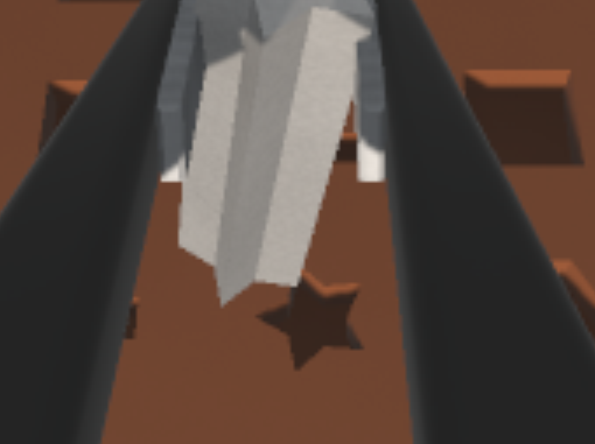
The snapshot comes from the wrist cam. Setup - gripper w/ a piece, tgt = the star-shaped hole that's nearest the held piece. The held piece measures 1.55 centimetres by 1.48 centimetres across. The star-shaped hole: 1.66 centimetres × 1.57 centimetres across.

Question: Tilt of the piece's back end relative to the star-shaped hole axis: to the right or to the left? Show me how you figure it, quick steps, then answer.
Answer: Leading end at [244, 248]
50 mm back along its center line: [287, 14]
If it were straight, that would be at [214, 12]
The difference has a component of 71.9 px to the right
At about 11.31 px/mm, that's 71.9 / 11.31 = 6.4 mm
Its back end leans asin(6.4 / 50) = 7° that way, so its leading end points to the left
Final answer: Right
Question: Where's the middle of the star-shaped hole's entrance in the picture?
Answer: [314, 316]
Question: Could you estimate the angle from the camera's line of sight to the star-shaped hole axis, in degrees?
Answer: 21 degrees
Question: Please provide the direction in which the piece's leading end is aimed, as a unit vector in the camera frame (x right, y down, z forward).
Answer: [-0.15, 0.54, 0.83]
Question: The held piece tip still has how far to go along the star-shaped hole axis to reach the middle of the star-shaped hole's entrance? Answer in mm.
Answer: 27.0 mm
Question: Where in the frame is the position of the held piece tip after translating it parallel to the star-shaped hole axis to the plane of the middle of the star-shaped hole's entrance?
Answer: [254, 326]
